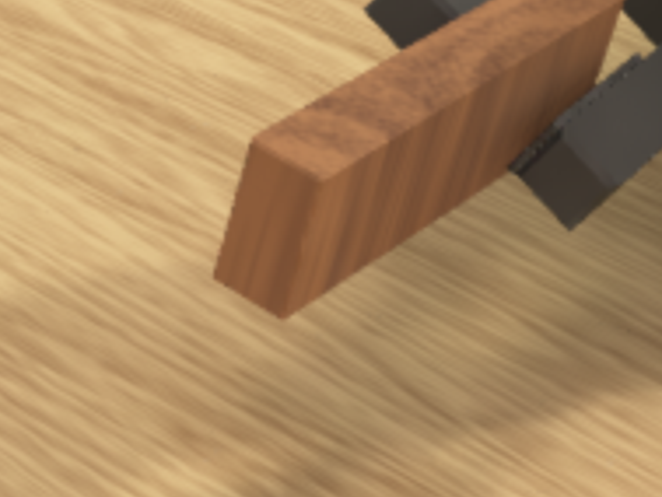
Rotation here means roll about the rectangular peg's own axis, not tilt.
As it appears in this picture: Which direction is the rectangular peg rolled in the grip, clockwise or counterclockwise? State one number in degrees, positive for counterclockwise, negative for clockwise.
+23
